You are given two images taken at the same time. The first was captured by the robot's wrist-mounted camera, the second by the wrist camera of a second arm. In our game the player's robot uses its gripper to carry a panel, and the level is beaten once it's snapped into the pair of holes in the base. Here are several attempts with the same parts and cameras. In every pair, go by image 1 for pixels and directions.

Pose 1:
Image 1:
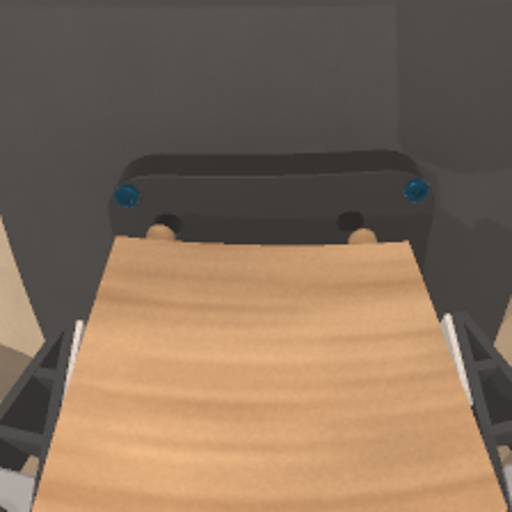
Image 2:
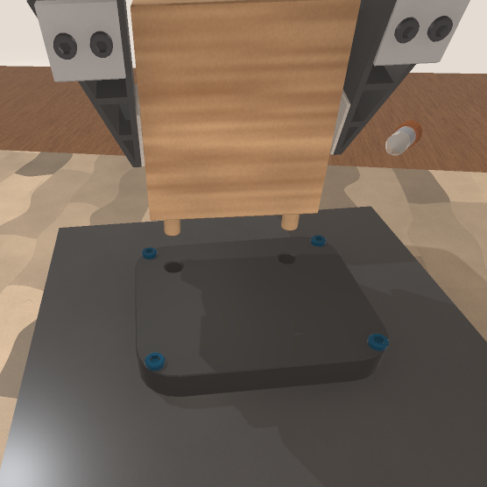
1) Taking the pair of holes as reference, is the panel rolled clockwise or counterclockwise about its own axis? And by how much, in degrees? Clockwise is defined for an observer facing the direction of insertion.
Clockwise, 3°

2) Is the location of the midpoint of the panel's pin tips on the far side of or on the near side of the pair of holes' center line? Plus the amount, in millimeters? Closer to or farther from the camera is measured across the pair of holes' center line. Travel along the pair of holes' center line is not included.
Near side, 5.2 mm

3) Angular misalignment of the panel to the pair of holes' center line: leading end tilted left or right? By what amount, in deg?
0°

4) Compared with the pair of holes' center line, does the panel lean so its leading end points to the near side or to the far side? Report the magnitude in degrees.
0°

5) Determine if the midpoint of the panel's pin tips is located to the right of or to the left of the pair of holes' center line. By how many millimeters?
Right, 0.4 mm

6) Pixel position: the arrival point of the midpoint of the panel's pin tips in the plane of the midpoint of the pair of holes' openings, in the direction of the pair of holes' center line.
(261, 209)

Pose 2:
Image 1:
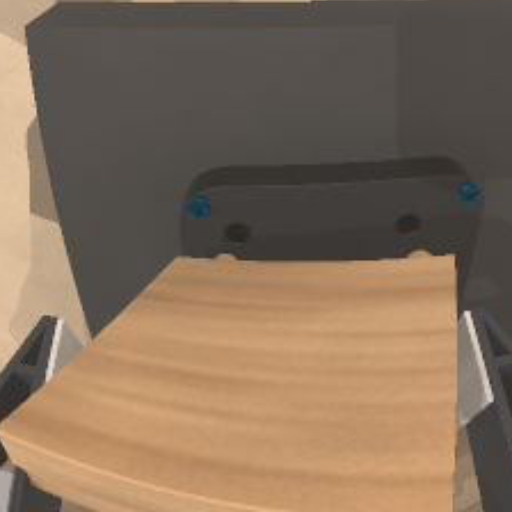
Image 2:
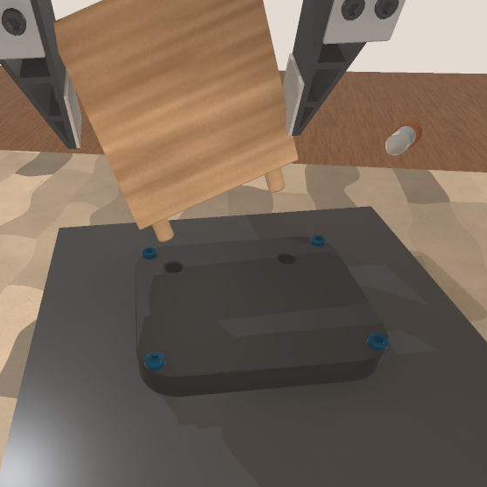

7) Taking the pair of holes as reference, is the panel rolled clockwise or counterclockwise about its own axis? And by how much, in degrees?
Counterclockwise, 9°

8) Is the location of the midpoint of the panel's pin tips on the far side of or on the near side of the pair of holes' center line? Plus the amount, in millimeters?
Near side, 5.0 mm

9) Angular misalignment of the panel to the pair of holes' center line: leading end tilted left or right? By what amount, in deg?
Right, 16°

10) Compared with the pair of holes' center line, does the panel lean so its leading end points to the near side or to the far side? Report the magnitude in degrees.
Far side, 14°

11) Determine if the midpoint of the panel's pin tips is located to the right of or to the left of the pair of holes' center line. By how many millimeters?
Left, 2.3 mm

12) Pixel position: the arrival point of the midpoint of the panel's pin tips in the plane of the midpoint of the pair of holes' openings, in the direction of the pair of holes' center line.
(312, 217)
